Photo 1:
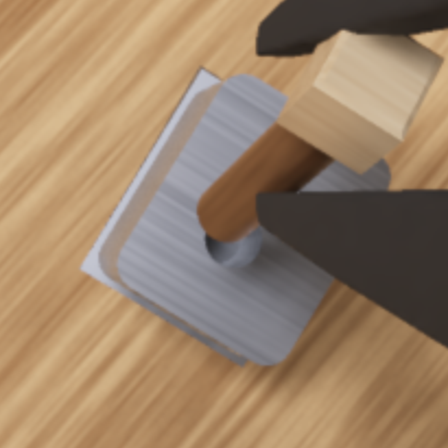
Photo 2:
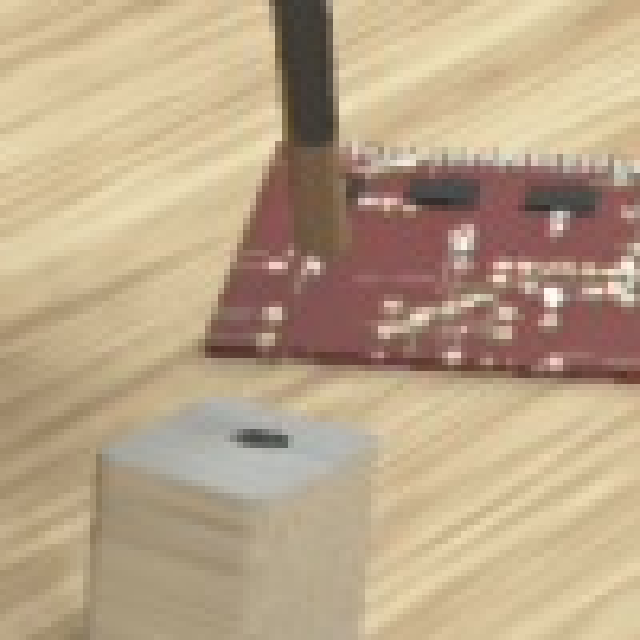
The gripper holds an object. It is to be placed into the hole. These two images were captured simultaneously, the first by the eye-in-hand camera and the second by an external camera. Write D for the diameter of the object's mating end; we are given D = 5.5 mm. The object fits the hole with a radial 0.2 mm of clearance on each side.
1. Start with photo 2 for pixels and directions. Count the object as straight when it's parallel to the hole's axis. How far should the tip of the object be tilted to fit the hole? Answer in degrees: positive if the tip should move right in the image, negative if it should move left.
-8°
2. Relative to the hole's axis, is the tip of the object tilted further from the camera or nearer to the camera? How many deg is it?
further, 17 deg
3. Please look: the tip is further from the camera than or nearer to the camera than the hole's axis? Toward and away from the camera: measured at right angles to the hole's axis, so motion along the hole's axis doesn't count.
nearer
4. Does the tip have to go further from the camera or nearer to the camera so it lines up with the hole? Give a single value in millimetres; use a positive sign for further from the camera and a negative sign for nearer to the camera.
2
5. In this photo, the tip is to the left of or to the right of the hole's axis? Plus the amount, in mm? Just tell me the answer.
right, 4 mm
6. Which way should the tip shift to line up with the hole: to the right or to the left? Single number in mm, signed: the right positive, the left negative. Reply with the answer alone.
-4
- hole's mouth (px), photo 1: [233, 238]
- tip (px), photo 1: [226, 212]
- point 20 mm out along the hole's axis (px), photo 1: [268, 242]
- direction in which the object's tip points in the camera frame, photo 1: [-0.29, 0.28, 0.92]
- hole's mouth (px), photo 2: [261, 439]
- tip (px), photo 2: [320, 243]
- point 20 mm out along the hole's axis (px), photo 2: [278, 241]
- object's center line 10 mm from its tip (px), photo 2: [313, 154]
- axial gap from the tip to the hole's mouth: 21 mm
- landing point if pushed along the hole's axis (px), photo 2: [302, 451]
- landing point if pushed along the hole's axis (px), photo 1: [194, 212]
